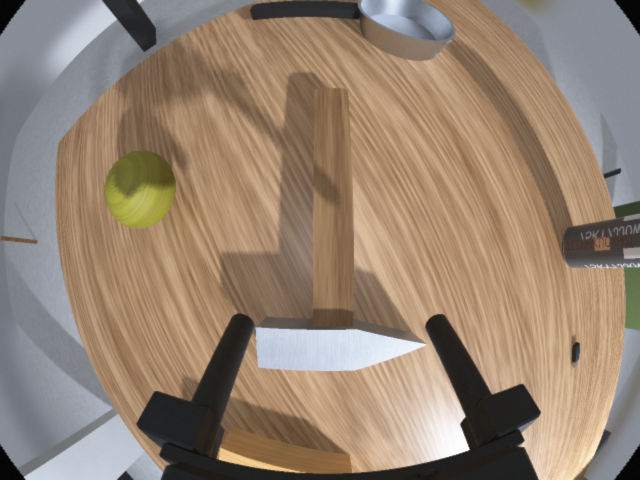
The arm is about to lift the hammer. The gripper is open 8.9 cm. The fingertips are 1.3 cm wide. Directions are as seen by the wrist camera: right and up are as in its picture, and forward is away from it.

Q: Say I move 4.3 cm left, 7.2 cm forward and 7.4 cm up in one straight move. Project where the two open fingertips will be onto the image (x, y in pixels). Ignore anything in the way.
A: [228, 202] and [335, 202]

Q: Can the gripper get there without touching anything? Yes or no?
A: No

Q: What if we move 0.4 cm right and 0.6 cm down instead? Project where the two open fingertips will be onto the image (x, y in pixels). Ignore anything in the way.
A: [263, 332] and [429, 330]

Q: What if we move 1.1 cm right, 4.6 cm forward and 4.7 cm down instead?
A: [290, 359] and [406, 357]

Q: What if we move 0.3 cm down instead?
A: [255, 328] and [423, 328]

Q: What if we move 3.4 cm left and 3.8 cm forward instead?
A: [222, 300] and [352, 306]

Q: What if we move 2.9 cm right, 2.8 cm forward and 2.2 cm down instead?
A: [313, 340] and [441, 334]

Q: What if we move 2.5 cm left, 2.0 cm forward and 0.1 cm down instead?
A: [224, 310] and [371, 316]
